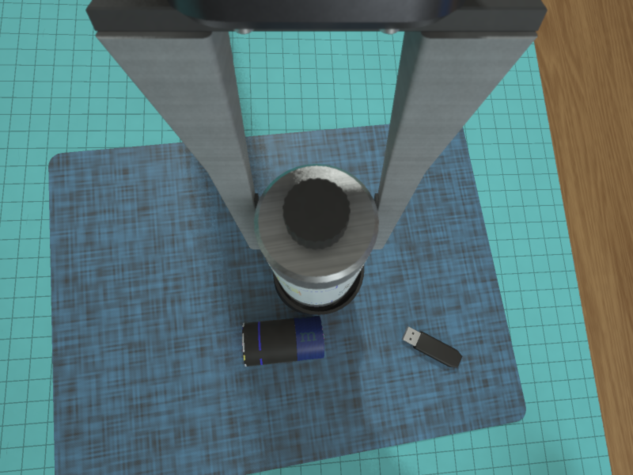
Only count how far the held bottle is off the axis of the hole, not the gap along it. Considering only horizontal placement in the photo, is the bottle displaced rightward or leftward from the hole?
It's displaced leftward.

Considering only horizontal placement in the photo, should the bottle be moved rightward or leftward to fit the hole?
It should be moved rightward.

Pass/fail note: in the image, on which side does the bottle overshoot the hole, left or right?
Left

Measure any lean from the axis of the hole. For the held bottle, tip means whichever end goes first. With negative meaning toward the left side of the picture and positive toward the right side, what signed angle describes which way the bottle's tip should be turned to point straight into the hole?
-6°

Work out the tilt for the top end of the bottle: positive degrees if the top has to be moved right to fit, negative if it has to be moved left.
+6°

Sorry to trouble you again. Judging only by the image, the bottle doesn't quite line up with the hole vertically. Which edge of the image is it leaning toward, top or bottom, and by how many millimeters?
Bottom, 1.5 mm

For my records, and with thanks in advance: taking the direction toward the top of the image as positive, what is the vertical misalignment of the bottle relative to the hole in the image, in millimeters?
-1.5 mm

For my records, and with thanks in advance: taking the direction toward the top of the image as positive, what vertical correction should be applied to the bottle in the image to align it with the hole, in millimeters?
+1.5 mm

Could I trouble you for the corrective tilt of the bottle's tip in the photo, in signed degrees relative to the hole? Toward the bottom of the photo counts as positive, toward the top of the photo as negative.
-4°
